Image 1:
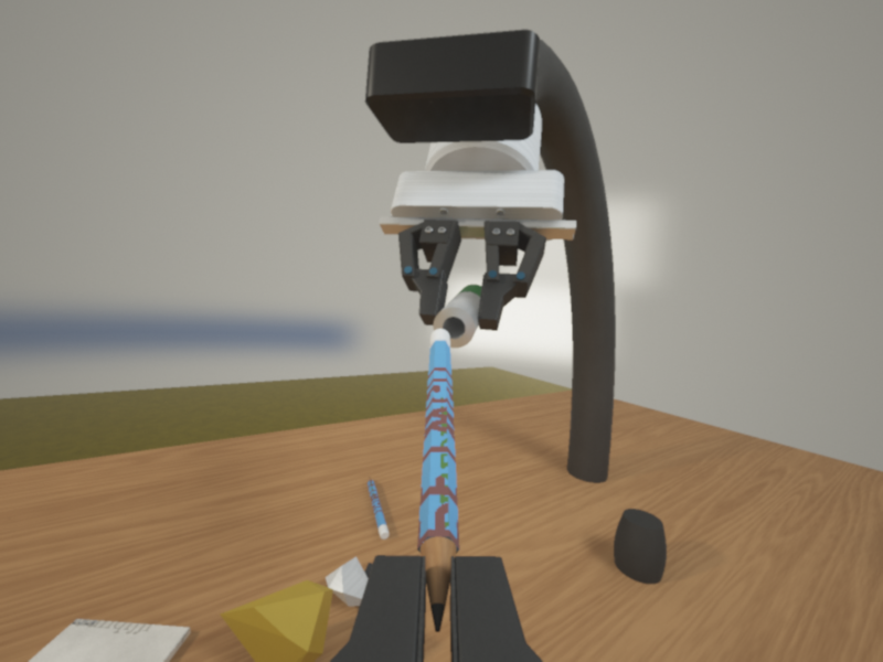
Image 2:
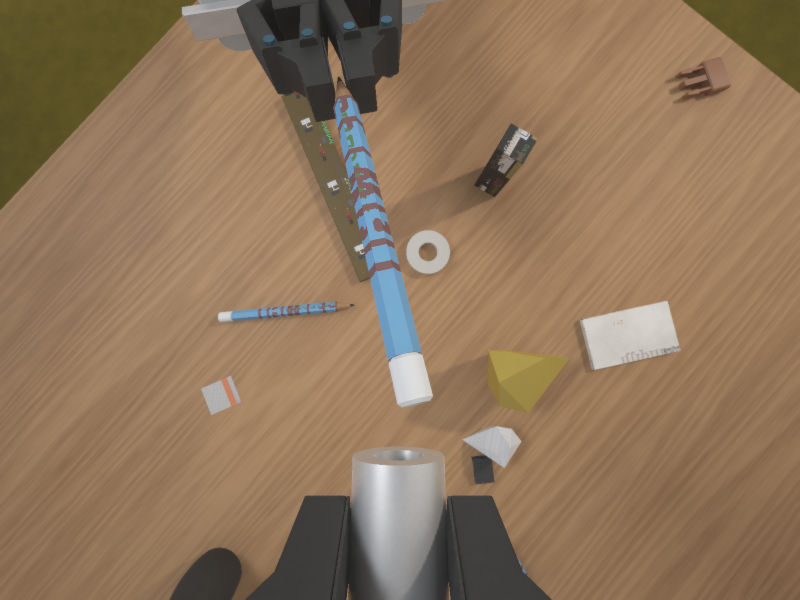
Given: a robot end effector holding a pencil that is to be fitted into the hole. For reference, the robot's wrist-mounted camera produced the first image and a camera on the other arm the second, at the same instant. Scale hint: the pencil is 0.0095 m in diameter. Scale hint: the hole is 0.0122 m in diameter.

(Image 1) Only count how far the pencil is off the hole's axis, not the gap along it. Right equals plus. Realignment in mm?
4.6 mm

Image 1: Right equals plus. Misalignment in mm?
-4.6 mm

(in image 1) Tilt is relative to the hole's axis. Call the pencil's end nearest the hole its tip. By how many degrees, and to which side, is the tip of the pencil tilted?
13° to the left

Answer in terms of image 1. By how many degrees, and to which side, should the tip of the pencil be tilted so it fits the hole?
13° to the right

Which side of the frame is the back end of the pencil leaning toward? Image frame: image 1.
Right

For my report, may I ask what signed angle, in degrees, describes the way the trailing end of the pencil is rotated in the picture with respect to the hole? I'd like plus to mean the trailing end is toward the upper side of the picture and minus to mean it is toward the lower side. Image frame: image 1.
-7°

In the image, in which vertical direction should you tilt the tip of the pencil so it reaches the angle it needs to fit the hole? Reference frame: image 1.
Down

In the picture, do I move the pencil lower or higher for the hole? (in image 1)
Move it higher in the picture.

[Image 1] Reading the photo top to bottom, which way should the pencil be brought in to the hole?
Toward the top

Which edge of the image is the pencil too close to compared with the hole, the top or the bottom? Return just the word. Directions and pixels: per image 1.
bottom
